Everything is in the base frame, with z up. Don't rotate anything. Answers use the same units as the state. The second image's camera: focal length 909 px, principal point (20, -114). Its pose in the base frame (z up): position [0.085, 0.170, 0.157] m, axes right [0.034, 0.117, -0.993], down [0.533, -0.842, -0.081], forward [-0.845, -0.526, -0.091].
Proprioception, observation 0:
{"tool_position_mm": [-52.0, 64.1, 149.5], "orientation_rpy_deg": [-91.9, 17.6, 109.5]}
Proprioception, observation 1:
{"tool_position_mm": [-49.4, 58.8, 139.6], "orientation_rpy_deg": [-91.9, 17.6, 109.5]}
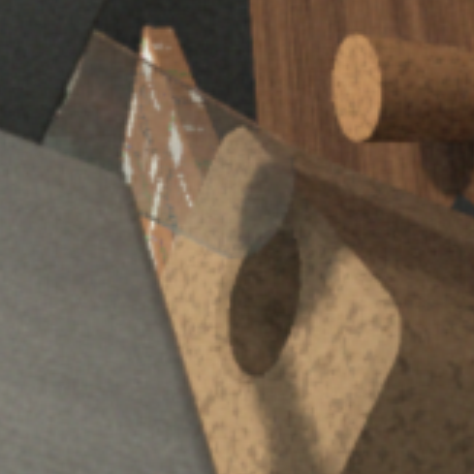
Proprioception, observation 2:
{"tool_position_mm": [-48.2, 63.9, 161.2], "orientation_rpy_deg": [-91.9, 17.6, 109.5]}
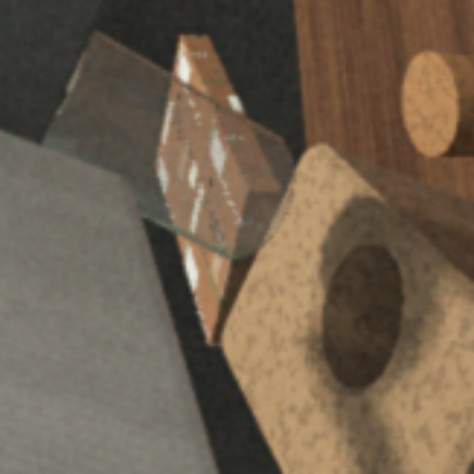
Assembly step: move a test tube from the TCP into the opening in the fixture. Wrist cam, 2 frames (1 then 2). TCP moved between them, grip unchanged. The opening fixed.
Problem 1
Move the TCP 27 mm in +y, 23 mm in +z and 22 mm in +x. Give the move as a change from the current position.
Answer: [22.0, 27.0, 23.0]
